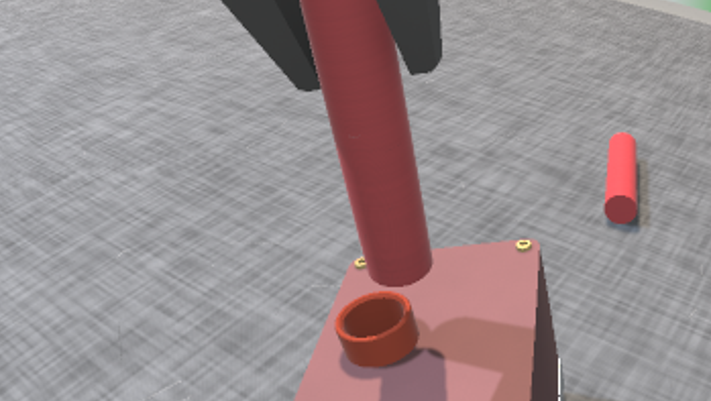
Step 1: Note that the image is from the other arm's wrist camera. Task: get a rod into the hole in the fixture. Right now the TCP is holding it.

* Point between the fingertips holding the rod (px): (369, 78)
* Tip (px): (399, 263)
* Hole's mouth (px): (372, 314)
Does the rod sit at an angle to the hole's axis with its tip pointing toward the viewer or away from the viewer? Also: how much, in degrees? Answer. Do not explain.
11° away
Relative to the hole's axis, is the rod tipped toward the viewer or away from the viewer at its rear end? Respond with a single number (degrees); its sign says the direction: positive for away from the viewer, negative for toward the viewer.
-11
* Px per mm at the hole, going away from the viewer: 1.9
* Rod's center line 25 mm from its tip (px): (385, 196)
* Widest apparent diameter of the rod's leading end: 66 px
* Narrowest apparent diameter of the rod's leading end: 44 px
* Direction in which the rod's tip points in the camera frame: [0.14, 0.70, 0.70]
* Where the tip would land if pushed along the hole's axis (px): (414, 309)
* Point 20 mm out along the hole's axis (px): (353, 262)
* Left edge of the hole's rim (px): (342, 324)
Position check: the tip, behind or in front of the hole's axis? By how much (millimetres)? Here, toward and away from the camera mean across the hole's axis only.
4.5 mm in front
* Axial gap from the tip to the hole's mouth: 17.2 mm
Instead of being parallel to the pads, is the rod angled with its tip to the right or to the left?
Left
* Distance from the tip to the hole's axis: 13.5 mm
